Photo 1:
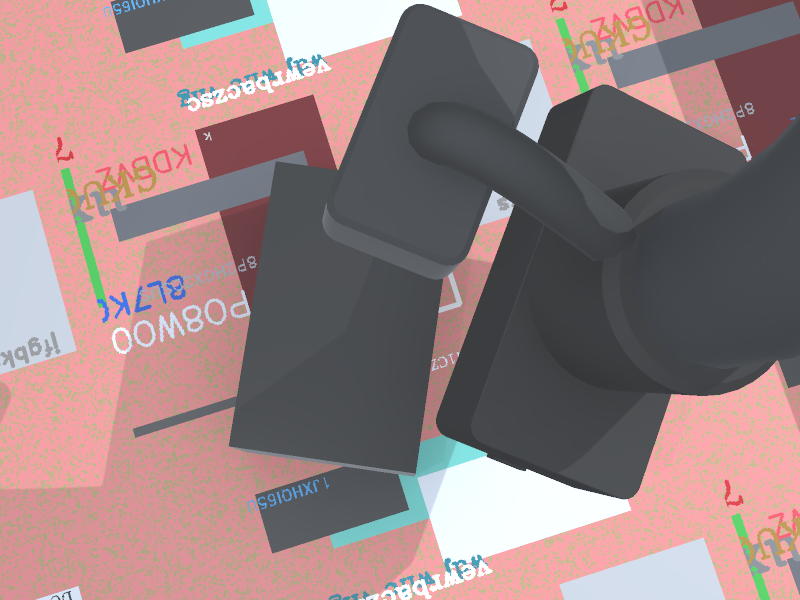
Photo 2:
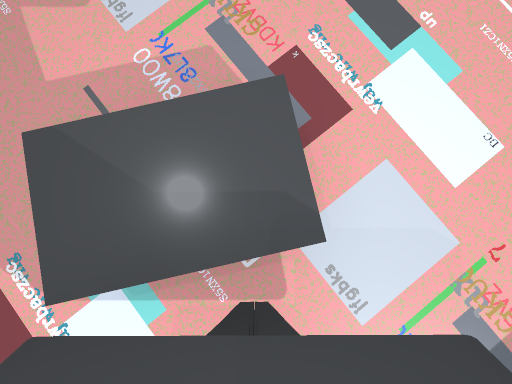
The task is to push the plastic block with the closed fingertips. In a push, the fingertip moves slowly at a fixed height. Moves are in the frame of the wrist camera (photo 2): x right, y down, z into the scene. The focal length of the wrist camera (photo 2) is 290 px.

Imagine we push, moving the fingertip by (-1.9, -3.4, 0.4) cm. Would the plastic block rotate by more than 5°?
No

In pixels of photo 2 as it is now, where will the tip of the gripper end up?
(208, 224)

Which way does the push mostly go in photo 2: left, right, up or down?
up

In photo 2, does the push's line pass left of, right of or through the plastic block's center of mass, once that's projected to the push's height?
Through it

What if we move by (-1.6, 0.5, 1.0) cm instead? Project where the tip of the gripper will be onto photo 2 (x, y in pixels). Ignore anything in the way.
(218, 309)
